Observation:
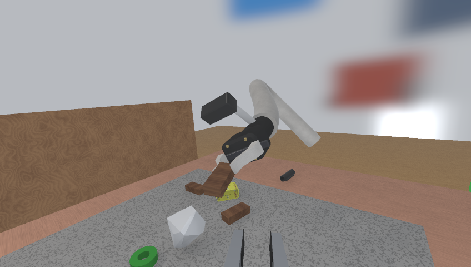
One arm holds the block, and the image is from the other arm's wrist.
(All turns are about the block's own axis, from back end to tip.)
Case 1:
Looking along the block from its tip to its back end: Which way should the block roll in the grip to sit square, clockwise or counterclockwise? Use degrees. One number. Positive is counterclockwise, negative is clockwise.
25.9
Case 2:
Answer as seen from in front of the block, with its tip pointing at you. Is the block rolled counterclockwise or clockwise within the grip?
Clockwise
